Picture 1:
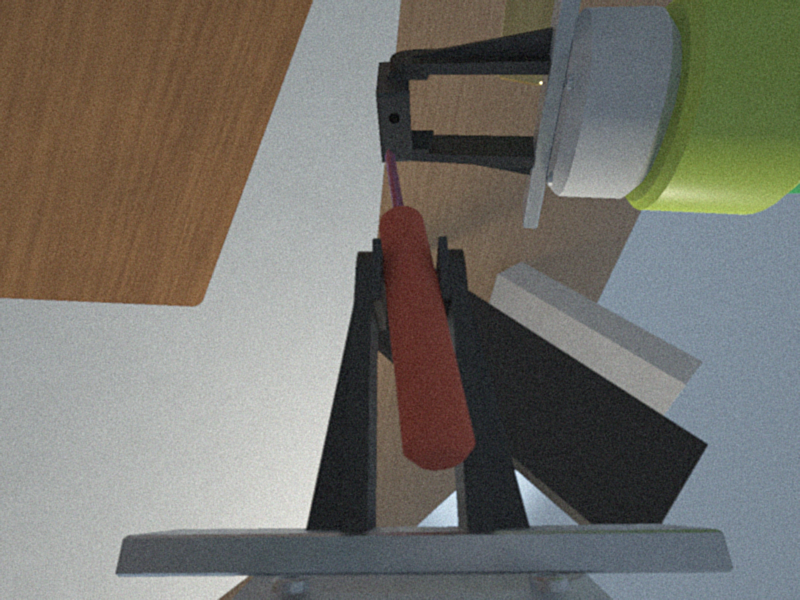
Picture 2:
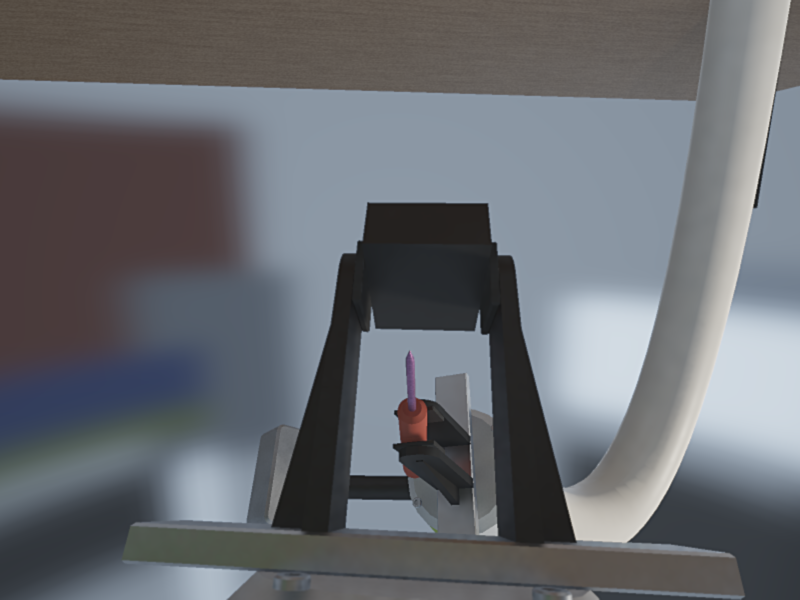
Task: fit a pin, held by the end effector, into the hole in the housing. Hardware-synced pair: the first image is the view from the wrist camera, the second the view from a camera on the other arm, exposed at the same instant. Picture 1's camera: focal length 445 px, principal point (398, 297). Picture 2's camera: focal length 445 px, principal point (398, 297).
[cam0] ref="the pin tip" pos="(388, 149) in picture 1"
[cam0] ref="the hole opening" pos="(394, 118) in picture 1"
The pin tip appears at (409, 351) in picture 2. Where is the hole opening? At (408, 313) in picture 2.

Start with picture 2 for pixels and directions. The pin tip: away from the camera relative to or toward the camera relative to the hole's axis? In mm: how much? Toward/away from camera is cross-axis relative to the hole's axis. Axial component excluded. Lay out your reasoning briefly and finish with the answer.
Picture 2: leading end at (409, 351), hole at (408, 313)
Picture 1: leading end at (388, 149), hole at (394, 118)
Let g be the gap along the axis, d the offset away from picture 2's camera, and s the offset to the right in picture 2
s ≈ -0.1 mm
In picture 2 it looks 12.2 mm out along the axis: 0.55 g - 0.84 d = 12.2
In picture 1 it looks -1.6 mm across the axis (right is positive): -1.0 d + 0.02 s = -1.6
Solving: g = 24.6 mm, d = 1.6 mm
So: Away, 1.6 mm
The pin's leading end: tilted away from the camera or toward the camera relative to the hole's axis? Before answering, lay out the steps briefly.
Leading end at (409, 351)
50 mm back along its center line: (412, 419)
If it were straight, that would be at (411, 408)
The difference has a component of 11.4 px toward the camera
At about 2.36 px/mm, that's 11.4 / 2.36 = 4.8 mm
Its tail end leans asin(4.8 / 50) = 6° that way, so its leading end points away from the camera
So: Away
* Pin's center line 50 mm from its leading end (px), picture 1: (404, 245)
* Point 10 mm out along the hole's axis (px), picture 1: (394, 130)
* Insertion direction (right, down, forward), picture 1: [0.00, -0.70, 0.71]
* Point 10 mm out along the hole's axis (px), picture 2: (409, 331)
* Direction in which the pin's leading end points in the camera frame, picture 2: [-0.04, -0.65, -0.76]
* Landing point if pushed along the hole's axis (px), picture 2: (408, 308)
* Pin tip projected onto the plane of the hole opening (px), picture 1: (389, 117)
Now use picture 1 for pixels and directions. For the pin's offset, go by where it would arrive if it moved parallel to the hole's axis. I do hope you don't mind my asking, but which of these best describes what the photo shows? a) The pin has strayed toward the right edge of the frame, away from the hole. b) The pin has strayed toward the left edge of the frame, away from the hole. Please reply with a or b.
b
